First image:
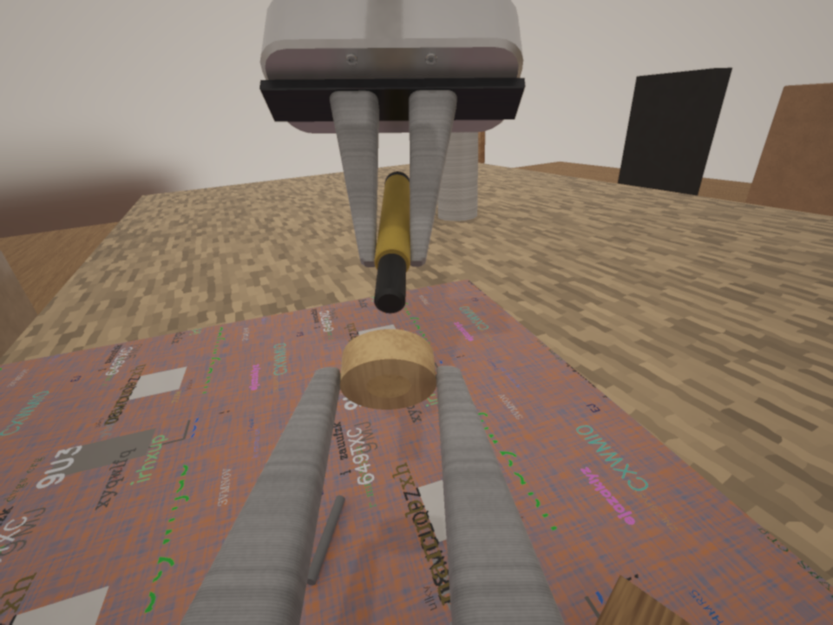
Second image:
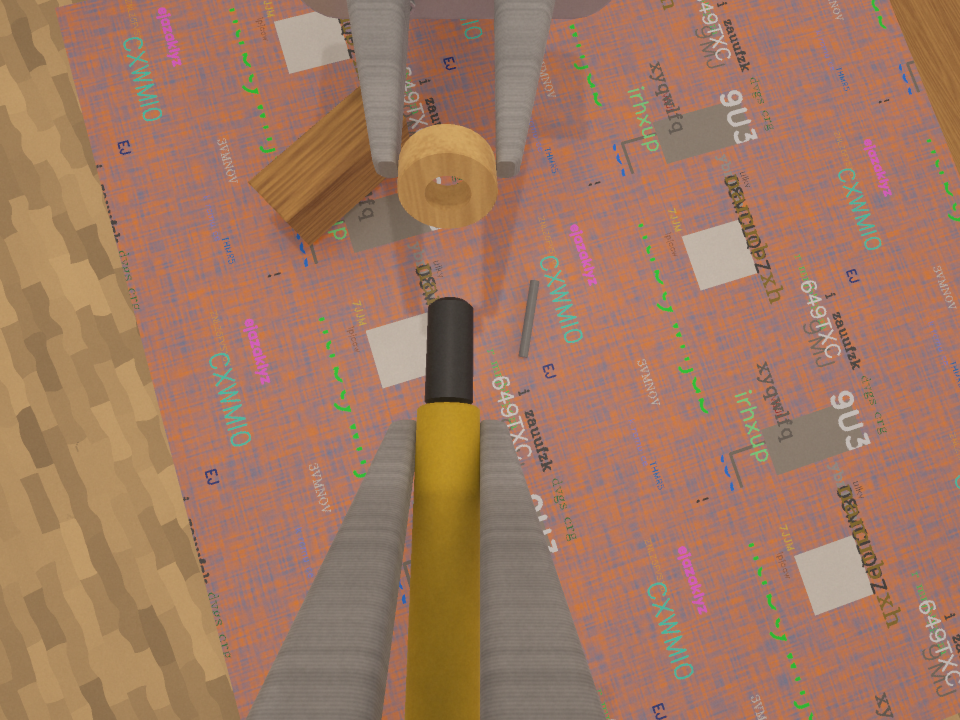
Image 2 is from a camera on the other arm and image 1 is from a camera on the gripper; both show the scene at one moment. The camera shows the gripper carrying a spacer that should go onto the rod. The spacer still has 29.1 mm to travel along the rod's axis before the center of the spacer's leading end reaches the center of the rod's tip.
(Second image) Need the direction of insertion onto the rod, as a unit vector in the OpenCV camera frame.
[0.00, 0.96, -0.29]
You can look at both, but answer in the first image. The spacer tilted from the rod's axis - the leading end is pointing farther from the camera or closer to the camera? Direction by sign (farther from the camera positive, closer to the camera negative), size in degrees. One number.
-9
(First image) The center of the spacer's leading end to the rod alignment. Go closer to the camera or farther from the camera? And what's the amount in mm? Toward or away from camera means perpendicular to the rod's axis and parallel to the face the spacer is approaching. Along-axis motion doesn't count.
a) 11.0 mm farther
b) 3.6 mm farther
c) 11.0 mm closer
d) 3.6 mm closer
b
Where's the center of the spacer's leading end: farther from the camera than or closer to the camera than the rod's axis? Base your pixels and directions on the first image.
Closer
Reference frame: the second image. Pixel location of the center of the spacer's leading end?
[448, 194]
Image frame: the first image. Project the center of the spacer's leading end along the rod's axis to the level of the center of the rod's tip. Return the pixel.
[392, 295]
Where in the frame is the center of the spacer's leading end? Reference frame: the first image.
[388, 357]
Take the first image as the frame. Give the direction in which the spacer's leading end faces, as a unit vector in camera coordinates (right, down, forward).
[-0.06, -0.75, 0.66]
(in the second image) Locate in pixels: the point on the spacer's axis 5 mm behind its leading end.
[447, 180]
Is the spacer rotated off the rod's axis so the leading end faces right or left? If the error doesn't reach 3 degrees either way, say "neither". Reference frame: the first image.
Left
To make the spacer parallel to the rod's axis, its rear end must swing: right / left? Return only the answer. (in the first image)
Left
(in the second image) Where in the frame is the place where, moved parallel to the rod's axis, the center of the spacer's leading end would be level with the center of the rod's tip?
[445, 298]
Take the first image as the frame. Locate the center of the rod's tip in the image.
[389, 303]
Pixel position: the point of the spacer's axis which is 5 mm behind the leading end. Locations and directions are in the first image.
[388, 371]
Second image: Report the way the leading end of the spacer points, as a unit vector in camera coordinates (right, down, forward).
[0.05, 0.90, -0.43]
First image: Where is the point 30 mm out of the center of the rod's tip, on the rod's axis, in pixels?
[385, 367]
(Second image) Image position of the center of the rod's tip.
[450, 304]
